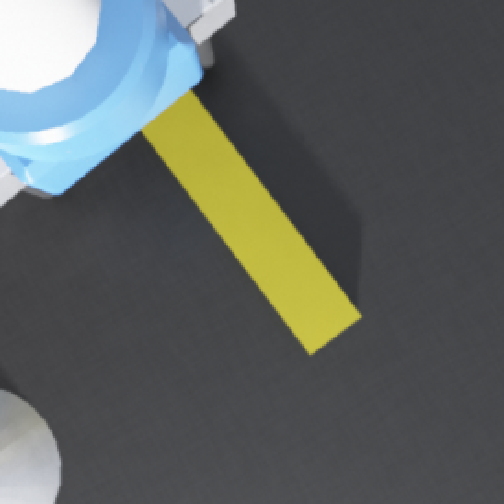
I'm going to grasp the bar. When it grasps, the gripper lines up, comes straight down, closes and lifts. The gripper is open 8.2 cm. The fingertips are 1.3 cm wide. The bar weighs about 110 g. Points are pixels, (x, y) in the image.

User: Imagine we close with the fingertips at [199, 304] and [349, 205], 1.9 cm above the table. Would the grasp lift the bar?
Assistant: Yes.
